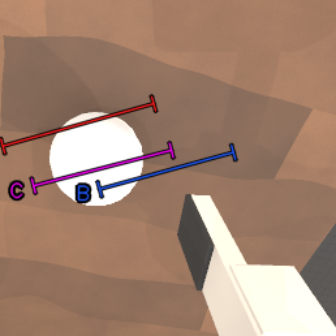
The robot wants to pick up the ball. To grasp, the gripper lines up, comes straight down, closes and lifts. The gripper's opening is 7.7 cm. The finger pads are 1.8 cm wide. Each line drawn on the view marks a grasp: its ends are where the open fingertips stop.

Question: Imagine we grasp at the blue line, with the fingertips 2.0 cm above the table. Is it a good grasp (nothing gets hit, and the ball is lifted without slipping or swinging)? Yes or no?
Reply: No
